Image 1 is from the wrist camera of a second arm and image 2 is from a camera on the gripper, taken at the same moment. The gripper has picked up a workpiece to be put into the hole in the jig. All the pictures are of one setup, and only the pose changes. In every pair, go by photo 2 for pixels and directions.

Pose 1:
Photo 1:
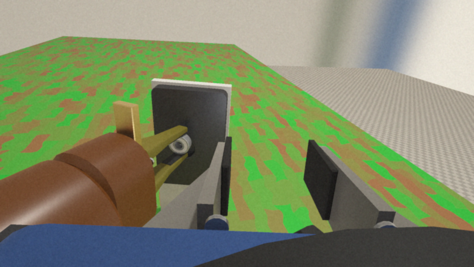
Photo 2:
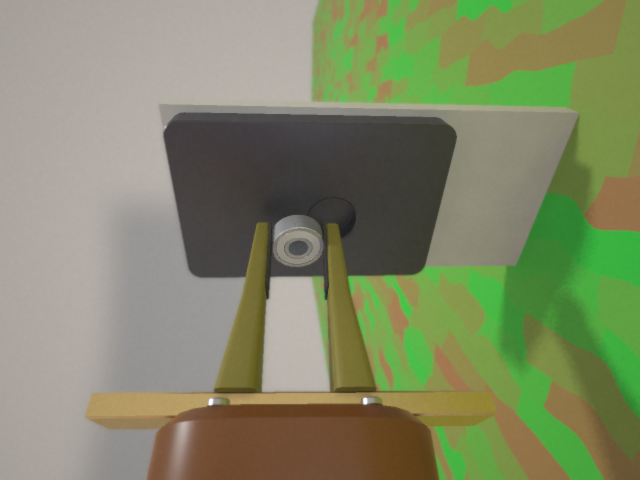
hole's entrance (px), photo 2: [332, 221]
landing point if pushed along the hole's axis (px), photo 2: [296, 221]
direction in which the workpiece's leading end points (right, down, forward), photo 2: [-0.11, -0.65, 0.75]
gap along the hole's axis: 9.7 mm

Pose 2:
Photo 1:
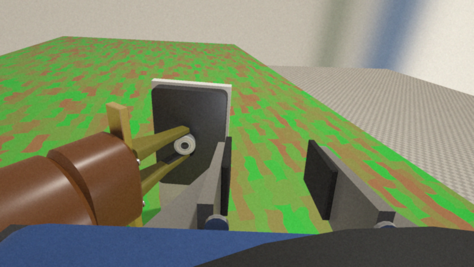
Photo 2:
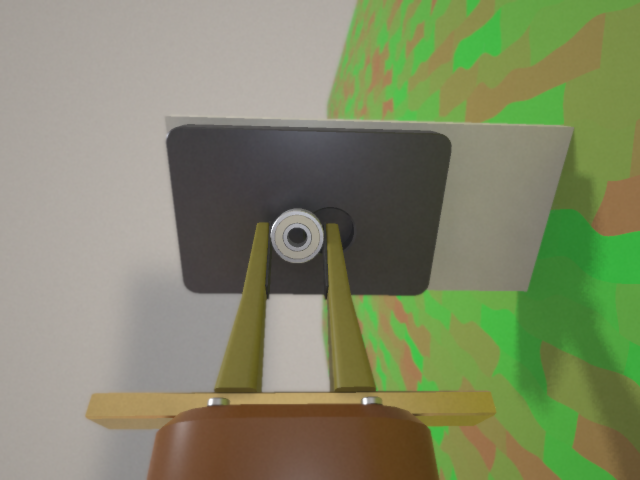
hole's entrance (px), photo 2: [329, 232]
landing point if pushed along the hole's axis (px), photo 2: [298, 226]
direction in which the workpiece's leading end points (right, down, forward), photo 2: [-0.01, -0.21, 0.98]
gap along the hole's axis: 7.2 mm

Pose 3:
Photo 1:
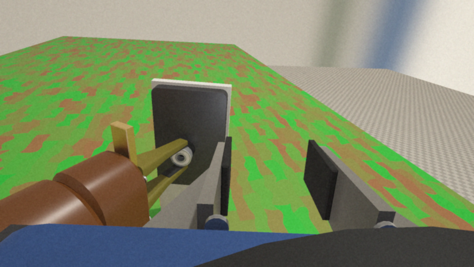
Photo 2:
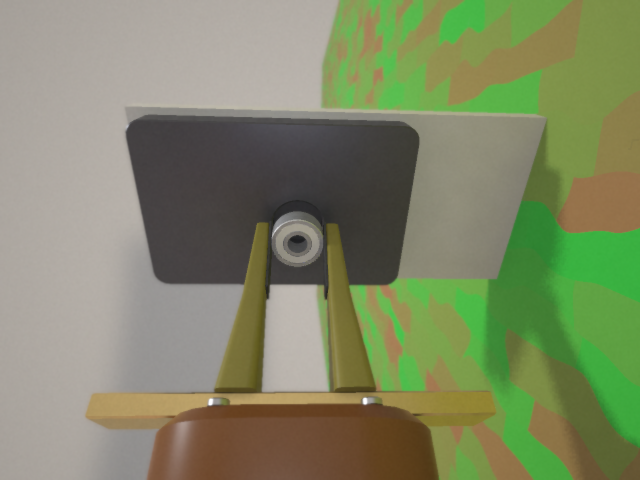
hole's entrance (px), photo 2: [297, 225]
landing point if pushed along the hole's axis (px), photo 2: [297, 225]
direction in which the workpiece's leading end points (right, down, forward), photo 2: [-0.03, -0.48, 0.88]
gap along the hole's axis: 8.0 mm
